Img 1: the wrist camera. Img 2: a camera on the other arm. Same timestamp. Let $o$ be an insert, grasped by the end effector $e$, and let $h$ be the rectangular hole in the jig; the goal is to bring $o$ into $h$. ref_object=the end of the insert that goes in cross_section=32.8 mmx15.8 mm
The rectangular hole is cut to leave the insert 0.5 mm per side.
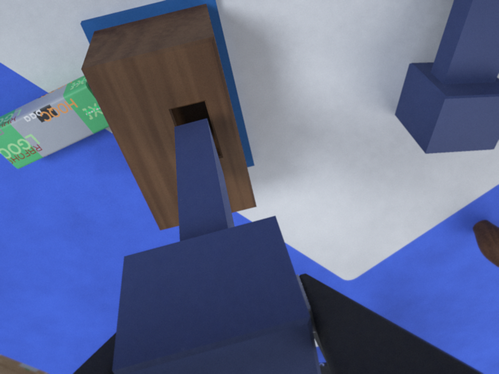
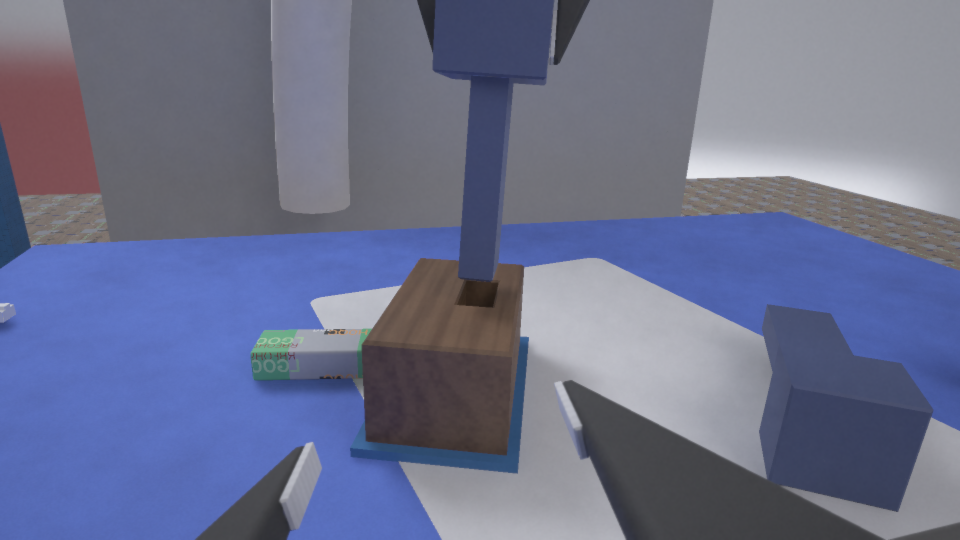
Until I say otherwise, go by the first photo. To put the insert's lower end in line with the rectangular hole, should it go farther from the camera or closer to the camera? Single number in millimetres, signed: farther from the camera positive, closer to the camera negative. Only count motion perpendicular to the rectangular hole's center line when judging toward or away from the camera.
-2.1
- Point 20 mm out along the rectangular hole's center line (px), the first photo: (199, 157)
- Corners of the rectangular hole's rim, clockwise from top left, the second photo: (466, 278), (498, 280), (492, 306), (456, 304)
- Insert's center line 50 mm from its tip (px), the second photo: (487, 166)
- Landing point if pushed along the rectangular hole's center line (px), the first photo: (198, 138)
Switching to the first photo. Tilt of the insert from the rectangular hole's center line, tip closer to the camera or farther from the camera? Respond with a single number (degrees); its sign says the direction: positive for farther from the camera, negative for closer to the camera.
+5
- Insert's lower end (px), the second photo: (479, 272)
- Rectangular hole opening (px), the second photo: (478, 291)
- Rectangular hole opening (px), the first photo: (197, 134)
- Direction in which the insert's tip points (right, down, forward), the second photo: [-0.07, 0.96, 0.26]
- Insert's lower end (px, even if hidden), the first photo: (199, 150)
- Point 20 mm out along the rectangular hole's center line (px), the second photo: (480, 253)
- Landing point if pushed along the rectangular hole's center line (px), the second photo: (478, 293)
